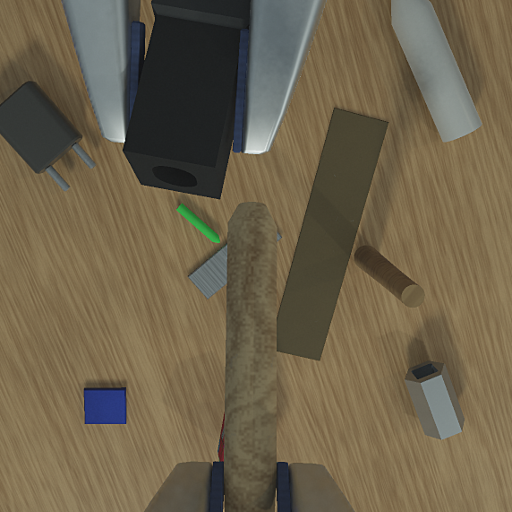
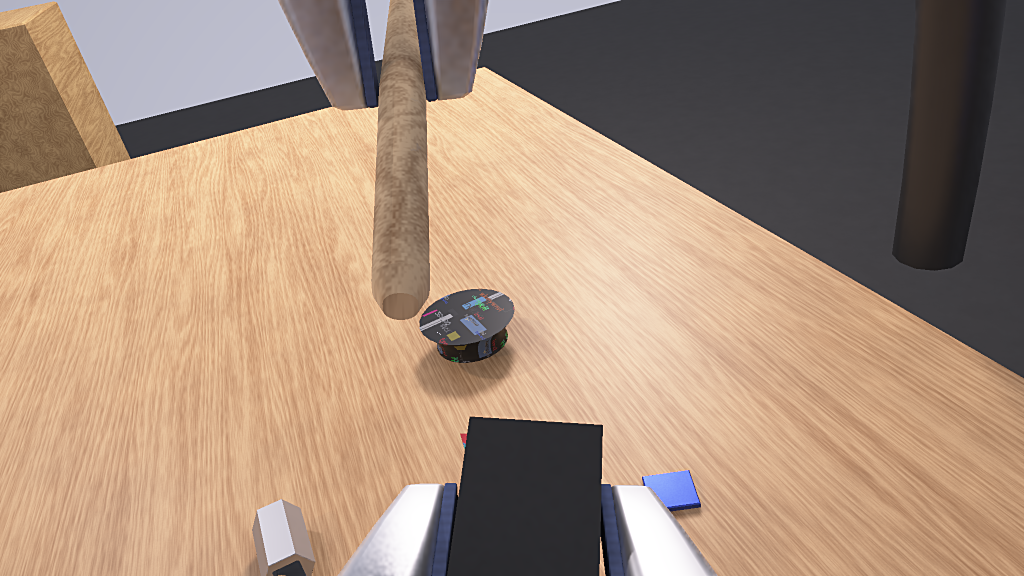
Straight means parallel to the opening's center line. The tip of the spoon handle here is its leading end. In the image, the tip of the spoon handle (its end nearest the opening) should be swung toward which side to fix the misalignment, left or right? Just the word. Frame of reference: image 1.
right

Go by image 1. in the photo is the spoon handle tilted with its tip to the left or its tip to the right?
left

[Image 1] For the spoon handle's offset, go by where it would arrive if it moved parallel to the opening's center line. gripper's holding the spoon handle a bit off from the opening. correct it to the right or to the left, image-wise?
to the left

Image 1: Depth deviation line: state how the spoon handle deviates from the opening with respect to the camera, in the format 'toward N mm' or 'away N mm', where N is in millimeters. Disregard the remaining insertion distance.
toward 30 mm

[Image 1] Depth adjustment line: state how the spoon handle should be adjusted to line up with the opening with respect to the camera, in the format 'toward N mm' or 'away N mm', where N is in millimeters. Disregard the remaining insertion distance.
away 30 mm
